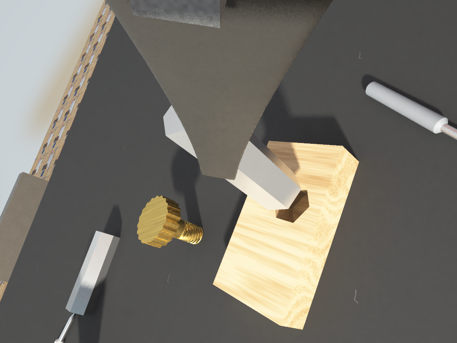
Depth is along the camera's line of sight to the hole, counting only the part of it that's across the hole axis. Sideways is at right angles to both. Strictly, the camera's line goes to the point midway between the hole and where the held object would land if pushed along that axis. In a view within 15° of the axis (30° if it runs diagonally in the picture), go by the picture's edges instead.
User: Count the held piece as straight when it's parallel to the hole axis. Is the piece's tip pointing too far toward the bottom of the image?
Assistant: Yes

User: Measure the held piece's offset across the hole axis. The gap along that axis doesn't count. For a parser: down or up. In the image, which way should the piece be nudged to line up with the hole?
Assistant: down

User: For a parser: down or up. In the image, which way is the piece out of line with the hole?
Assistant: up

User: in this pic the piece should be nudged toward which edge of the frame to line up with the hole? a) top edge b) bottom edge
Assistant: b

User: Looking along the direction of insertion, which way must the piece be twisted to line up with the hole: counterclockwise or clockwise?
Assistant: clockwise

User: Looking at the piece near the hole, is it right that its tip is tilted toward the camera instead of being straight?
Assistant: No

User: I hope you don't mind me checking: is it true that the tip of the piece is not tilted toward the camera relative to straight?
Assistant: Yes

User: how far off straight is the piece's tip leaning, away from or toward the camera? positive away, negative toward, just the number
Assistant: +2.0°
